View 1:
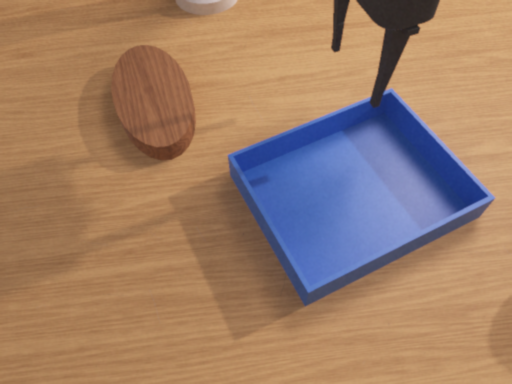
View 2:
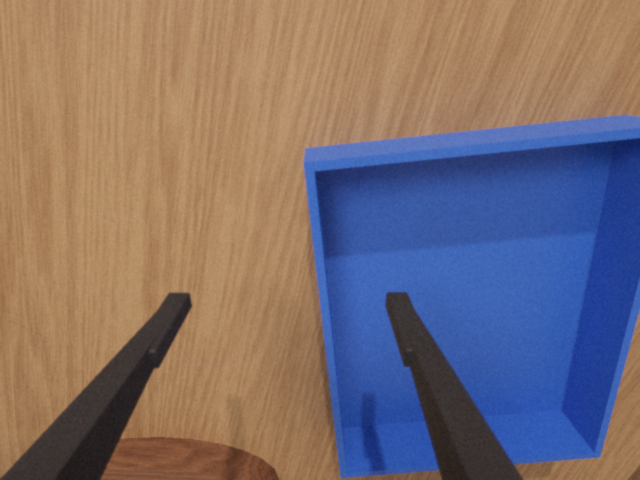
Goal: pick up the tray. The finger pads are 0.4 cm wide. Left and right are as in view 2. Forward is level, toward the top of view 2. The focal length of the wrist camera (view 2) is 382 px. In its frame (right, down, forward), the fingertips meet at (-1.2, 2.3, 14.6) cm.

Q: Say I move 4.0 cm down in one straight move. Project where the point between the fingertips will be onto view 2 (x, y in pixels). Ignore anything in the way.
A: (294, 254)

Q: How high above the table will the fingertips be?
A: 2.3 cm

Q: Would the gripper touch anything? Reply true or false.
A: false
